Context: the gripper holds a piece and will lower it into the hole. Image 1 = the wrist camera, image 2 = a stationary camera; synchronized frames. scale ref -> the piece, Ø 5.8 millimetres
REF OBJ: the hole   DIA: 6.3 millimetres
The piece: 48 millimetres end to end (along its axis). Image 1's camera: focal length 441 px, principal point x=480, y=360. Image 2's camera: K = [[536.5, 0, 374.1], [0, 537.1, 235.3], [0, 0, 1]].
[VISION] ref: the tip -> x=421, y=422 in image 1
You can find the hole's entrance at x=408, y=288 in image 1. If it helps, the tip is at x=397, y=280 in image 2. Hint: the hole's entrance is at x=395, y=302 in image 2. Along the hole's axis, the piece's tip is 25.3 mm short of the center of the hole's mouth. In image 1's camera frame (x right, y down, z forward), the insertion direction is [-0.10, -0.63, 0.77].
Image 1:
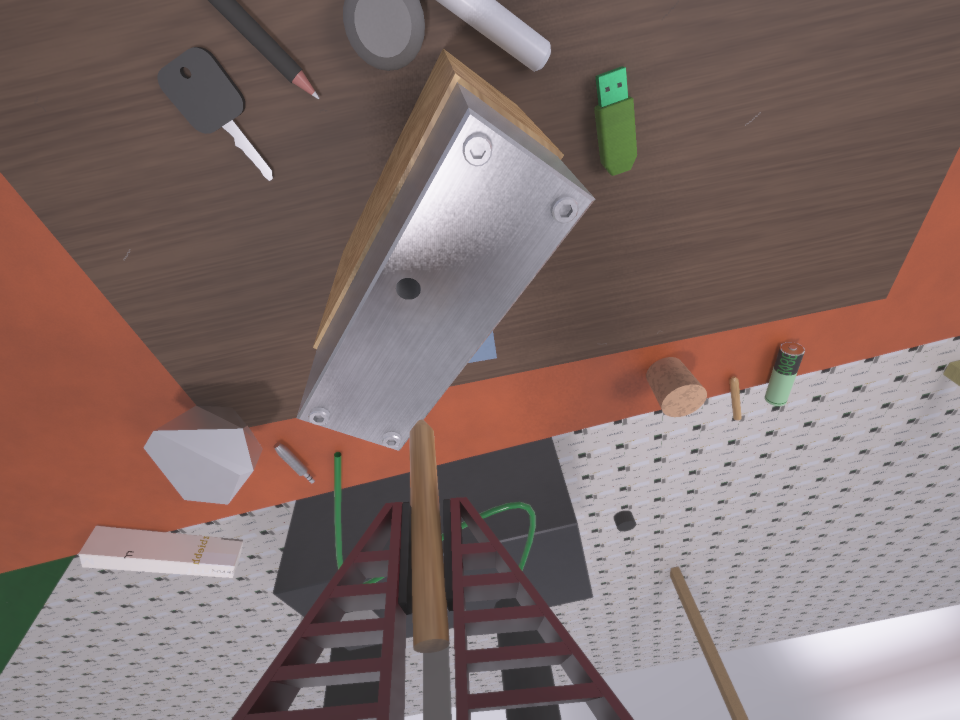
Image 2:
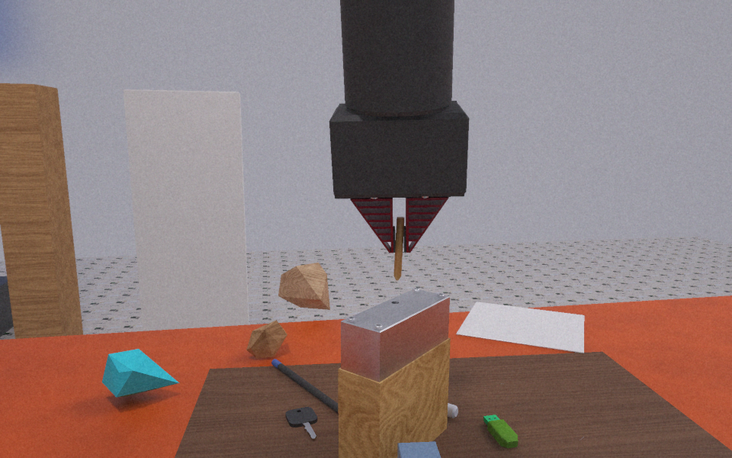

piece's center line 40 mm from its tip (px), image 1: x=429, y=593
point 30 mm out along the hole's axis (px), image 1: x=405, y=363
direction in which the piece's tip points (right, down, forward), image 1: [-0.14, -0.63, 0.76]
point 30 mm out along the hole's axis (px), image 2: x=395, y=266
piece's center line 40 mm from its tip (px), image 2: x=400, y=228
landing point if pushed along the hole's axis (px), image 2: x=396, y=312
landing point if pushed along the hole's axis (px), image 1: x=421, y=357
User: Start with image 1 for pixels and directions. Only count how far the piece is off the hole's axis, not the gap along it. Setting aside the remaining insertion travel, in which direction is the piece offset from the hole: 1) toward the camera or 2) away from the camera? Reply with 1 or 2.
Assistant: 2
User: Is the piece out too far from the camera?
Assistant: Yes
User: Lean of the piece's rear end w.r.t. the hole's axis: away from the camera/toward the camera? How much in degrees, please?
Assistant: 0°
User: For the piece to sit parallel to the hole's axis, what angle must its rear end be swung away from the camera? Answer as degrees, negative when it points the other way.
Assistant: 0
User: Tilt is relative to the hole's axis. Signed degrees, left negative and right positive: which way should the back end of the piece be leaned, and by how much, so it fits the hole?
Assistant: -2°
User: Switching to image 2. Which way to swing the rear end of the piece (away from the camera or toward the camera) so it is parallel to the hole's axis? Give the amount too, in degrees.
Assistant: away, 1°
